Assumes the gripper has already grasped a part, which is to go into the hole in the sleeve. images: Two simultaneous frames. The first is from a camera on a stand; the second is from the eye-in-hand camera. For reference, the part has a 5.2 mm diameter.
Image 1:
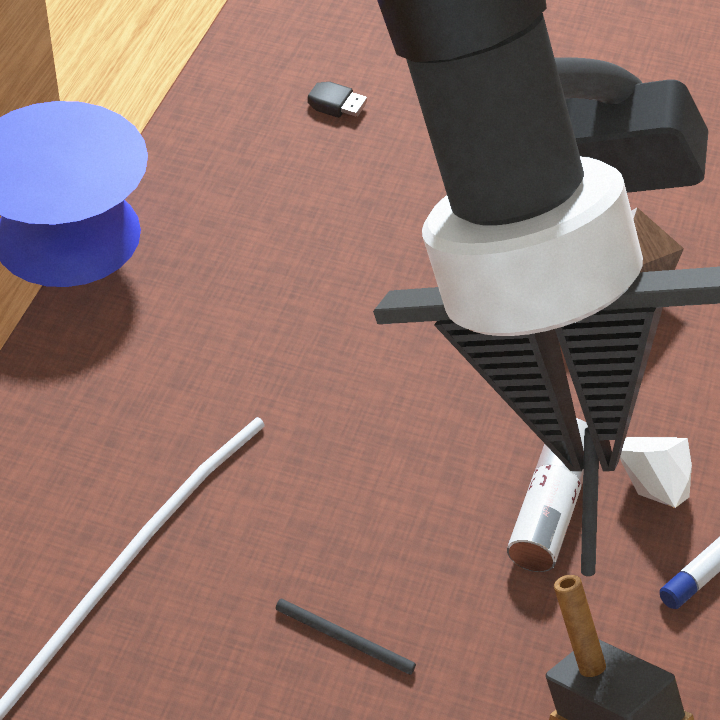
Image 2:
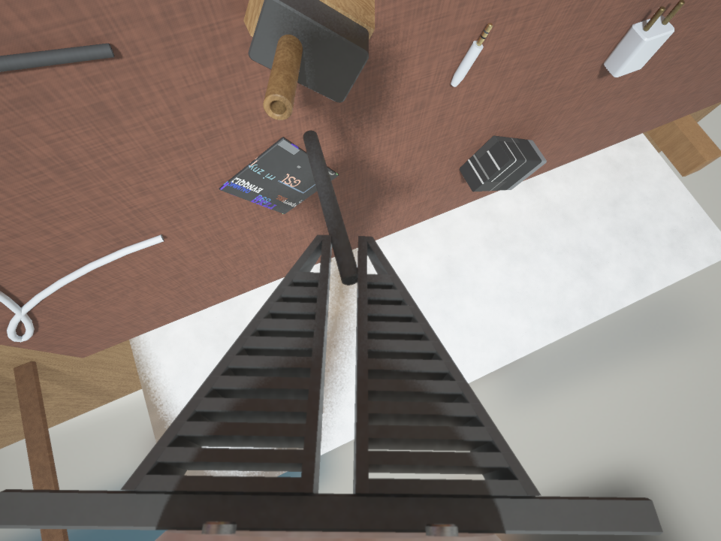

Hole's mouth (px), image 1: (567, 582)
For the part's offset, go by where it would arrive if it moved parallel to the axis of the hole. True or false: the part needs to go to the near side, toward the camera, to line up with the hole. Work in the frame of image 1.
False
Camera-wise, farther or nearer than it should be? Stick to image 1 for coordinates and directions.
Nearer
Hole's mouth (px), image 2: (277, 108)
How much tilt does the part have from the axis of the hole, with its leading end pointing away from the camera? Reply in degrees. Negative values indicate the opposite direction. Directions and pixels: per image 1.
+6
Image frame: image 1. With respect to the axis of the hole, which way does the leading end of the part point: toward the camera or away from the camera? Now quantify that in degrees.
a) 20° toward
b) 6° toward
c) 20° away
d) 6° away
d
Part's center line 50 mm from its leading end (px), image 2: (341, 245)
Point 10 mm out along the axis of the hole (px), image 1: (560, 560)
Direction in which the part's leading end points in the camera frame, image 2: [-0.25, -0.81, 0.53]
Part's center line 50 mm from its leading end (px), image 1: (591, 458)
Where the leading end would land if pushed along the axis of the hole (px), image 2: (311, 120)
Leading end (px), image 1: (588, 572)
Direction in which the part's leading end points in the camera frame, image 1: [0.05, 0.85, 0.53]
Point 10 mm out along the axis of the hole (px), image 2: (274, 126)
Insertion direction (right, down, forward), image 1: [0.29, 0.85, 0.43]
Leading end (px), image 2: (310, 136)
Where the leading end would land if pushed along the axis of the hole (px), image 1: (593, 591)
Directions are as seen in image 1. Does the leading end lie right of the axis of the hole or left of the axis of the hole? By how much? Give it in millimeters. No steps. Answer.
Right, 8 mm
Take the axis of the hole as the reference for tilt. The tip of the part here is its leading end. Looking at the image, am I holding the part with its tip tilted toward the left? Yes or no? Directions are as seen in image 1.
Yes
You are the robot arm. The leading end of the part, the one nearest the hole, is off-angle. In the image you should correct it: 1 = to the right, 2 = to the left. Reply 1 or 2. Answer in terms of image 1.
1
